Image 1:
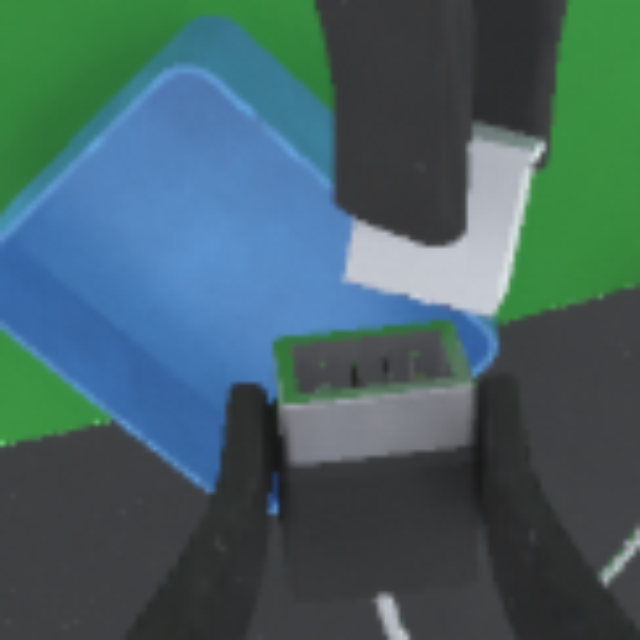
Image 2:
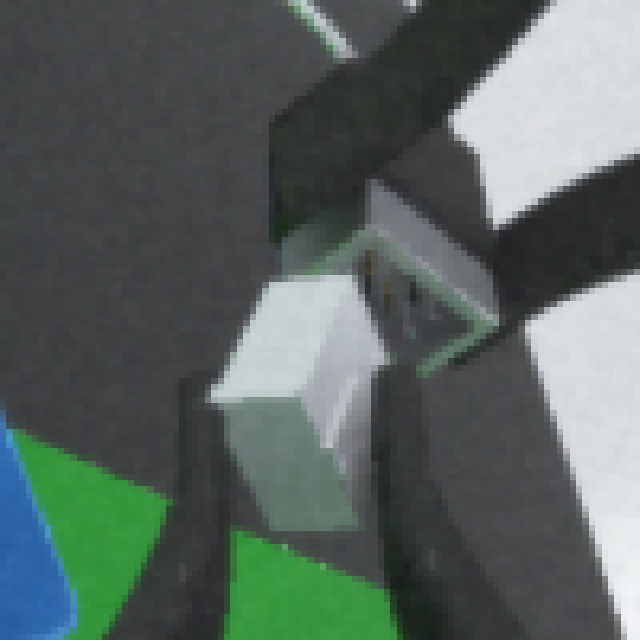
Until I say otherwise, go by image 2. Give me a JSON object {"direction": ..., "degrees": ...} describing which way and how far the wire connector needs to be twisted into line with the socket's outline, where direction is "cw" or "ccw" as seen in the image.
{"direction": "ccw", "degrees": 23}
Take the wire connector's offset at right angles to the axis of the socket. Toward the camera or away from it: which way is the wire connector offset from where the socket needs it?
Toward
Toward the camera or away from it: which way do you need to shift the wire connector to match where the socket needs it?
Away
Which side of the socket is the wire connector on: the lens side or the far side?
the lens side
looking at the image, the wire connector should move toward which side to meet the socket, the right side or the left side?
the right side
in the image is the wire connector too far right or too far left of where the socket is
too far left
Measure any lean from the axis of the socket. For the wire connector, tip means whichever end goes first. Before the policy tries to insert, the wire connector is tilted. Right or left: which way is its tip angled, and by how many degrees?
Right, 17 degrees
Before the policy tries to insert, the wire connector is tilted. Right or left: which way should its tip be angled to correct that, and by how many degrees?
Left, 17 degrees
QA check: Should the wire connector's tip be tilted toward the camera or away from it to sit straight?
The tip should be tilted 4° toward the camera.
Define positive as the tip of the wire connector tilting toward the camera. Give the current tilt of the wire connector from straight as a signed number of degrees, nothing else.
-4
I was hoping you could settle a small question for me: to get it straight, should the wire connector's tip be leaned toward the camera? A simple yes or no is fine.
Yes
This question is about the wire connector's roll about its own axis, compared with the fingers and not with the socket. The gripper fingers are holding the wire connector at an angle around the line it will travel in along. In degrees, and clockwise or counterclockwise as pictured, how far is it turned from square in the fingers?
19 degrees, counterclockwise
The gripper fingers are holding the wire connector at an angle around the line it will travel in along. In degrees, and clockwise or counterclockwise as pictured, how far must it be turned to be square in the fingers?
19 degrees, clockwise
